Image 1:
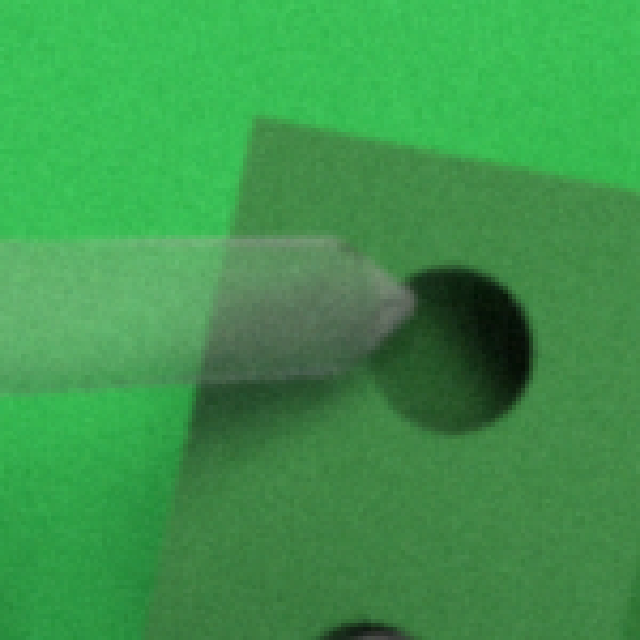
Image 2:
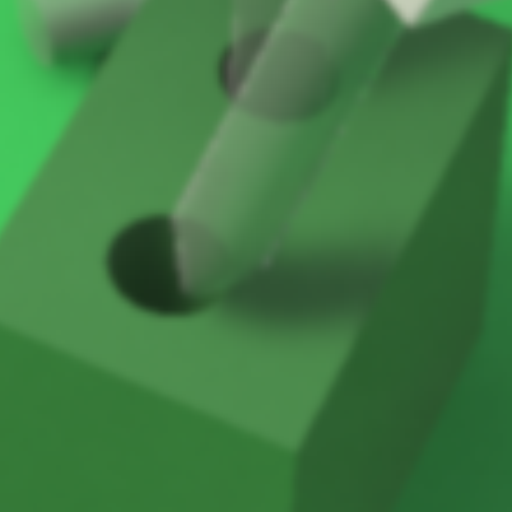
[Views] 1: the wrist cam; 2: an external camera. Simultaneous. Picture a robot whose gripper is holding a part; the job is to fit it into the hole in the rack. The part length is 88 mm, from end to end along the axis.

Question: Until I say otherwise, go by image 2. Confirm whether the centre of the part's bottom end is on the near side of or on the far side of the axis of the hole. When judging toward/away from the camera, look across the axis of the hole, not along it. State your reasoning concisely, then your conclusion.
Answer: Image 2: tip at (194, 286), hole at (169, 264)
Image 1: tip at (400, 302), hole at (450, 350)
Let g be the gap along the axis, d the offset away from image 2's camera, and s the offset to the right in image 2
s ≈ 2.4 mm
In image 2 it looks -1.8 mm out along the axis: 0.62 g + 0.79 d = -1.8
In image 1 it looks -3.3 mm across the axis (down is positive): 0.99 d + 0.14 s = -3.3
Solving: g = 1.8 mm, d = -3.7 mm
So: near side
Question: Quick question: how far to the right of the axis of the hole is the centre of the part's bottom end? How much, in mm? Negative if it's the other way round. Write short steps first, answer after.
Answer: Tip at (194, 286), hole at (169, 264)
Gap along the axis ≈ 1.8 mm
Pushed straight in, it lands at (193, 299)
Its miss has a component of 25.9 px right
Scale that way ≈ 10.85 px/mm
Offset = 25.9 / 10.85 = 2.4 mm
So: 2.4
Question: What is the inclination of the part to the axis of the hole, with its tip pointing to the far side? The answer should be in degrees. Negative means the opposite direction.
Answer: 0
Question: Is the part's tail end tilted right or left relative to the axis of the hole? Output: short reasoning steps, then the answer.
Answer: Tip at (194, 286)
30 mm back along its center line: (303, 91)
If it were straight, that would be at (205, 72)
The difference has a component of 98.7 px right
At about 11.52 px/mm, that's 98.7 / 11.52 = 8.6 mm
Its tail end leans asin(8.6 / 30) = 17° that way, so its tip points left
So: right
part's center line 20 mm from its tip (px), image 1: (209, 310)
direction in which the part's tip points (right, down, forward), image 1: [0.79, 0.00, 0.62]
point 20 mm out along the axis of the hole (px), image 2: (175, 125)
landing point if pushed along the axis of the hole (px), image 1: (409, 303)
